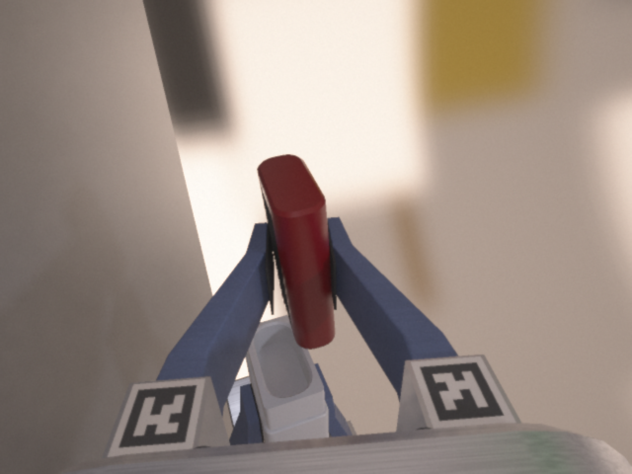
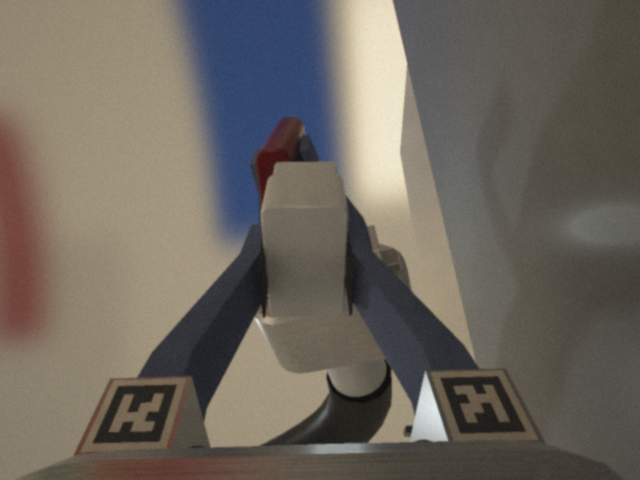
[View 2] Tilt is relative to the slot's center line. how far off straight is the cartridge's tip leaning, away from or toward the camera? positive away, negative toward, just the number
-3°
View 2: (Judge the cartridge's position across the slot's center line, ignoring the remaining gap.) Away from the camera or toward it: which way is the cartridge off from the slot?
toward
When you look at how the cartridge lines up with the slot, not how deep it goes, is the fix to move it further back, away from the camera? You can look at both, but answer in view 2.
Yes
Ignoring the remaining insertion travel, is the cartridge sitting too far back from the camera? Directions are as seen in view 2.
No.
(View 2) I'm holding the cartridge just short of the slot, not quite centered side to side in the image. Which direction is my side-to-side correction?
Rightward.
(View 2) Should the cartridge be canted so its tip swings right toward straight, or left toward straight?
Right
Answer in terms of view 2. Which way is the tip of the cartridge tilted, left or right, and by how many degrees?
Left, 5 degrees
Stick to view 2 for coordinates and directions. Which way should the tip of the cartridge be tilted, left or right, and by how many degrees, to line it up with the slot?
Right, 5 degrees
